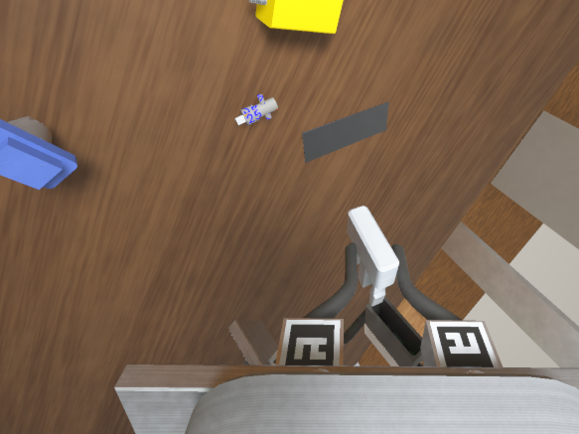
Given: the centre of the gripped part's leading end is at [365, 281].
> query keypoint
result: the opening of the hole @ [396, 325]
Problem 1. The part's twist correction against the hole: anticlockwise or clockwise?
The twist correction is anticlockwise.
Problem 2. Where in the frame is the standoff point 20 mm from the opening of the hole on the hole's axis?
[401, 306]
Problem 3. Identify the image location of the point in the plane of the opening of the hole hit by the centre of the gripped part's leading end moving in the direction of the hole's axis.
[365, 288]
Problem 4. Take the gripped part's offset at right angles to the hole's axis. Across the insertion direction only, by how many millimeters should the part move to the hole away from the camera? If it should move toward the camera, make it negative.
-12.6 mm
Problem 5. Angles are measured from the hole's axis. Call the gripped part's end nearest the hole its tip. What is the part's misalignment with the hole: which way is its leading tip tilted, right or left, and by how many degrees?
Left, 2 degrees
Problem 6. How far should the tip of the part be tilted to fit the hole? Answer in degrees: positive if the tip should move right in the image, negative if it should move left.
+2°
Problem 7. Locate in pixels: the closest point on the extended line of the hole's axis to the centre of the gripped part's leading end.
[398, 318]
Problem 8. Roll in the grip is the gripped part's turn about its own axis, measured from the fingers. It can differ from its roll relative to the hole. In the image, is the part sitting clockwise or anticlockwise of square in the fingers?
anticlockwise
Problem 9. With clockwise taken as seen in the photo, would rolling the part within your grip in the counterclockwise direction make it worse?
Yes
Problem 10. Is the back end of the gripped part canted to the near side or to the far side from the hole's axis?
Far side
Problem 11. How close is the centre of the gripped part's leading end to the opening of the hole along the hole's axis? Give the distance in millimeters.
7.9 mm
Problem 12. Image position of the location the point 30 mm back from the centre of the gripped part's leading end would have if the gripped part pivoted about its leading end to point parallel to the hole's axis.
[367, 245]
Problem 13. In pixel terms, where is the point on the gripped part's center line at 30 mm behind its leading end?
[371, 242]
